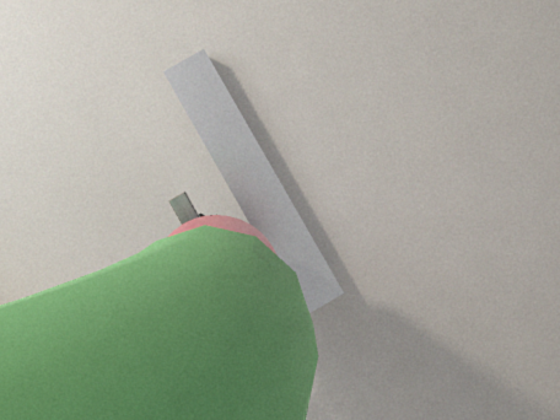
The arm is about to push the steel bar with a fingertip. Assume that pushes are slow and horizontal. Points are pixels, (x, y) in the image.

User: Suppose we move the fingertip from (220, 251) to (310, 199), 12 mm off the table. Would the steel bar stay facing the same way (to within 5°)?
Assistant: No.
